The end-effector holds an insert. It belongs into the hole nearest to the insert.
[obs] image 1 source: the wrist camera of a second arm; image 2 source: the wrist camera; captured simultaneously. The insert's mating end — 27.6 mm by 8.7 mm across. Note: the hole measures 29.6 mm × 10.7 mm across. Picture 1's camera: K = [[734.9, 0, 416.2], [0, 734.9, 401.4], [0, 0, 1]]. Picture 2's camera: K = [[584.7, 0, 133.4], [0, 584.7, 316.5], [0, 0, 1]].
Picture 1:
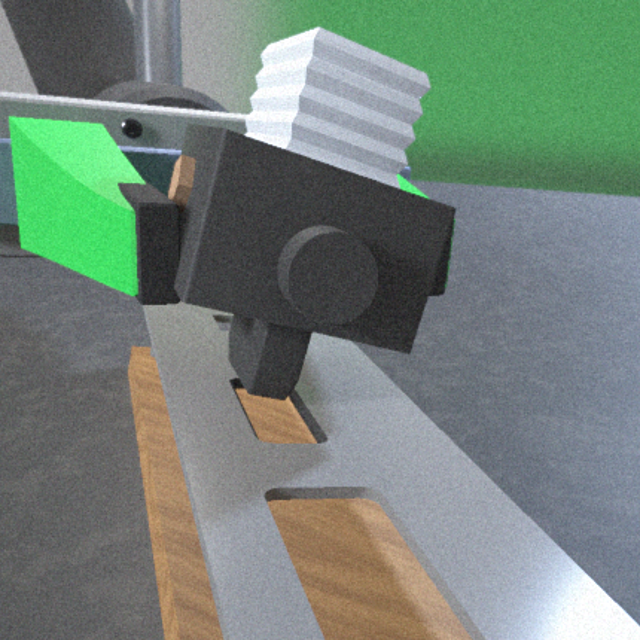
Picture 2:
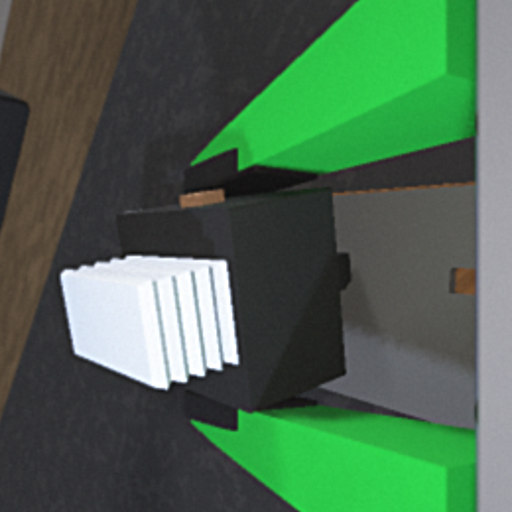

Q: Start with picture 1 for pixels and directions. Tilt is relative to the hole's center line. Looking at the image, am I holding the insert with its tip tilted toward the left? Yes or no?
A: Yes
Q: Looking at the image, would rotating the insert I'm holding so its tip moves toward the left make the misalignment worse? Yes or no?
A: Yes
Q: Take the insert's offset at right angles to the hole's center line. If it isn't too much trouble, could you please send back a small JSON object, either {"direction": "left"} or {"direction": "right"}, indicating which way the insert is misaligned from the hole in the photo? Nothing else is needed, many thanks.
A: {"direction": "left"}
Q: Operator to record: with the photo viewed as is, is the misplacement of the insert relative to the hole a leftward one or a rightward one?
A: Leftward
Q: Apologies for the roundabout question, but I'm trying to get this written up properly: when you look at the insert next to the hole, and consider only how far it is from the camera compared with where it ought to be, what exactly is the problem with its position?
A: It's too far from the camera
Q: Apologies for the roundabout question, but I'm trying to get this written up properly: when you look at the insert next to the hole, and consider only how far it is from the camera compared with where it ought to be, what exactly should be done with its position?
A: Move it closer to the camera
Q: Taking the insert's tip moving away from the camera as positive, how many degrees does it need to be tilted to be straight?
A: 4°
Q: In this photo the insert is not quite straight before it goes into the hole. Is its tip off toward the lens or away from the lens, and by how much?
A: Toward the lens, 4°
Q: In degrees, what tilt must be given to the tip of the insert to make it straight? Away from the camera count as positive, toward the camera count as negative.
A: +4°
